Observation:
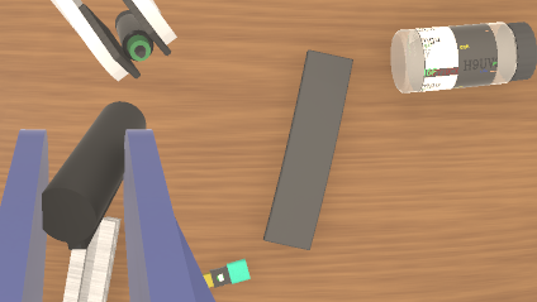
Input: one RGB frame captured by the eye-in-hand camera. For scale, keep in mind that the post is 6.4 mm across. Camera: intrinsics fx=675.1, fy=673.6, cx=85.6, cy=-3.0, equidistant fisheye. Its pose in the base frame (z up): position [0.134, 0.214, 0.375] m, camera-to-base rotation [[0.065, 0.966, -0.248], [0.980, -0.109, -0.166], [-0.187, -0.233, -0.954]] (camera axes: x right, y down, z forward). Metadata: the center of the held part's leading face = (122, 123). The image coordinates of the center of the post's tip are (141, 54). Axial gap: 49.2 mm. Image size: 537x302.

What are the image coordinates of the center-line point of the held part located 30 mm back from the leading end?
(78, 195)

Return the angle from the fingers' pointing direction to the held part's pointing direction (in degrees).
17°

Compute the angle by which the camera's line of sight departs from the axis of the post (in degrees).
12°

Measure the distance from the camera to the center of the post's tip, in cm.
18.1 cm

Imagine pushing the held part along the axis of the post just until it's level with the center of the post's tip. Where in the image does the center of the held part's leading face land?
(113, 70)

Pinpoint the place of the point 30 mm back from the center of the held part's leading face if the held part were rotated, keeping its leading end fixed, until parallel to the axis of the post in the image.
(132, 178)

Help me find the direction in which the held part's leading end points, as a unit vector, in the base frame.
[-0.42, 0.14, -0.90]

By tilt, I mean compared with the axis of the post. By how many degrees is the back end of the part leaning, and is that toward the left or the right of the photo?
16°, toward the left.

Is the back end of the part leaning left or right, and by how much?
Left, 16°

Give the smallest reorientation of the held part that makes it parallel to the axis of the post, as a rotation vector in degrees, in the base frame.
[-16, -4, 7]

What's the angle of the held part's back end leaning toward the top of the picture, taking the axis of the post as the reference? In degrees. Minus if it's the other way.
-6

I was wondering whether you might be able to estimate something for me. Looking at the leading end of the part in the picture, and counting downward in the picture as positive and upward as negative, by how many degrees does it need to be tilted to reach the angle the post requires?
+6°

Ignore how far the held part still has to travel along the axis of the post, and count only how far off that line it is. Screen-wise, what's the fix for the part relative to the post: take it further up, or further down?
Take it further up on the screen.

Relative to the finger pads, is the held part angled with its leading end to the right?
Yes

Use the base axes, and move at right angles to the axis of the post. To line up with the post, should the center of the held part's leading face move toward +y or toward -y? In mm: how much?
+y, 8 mm
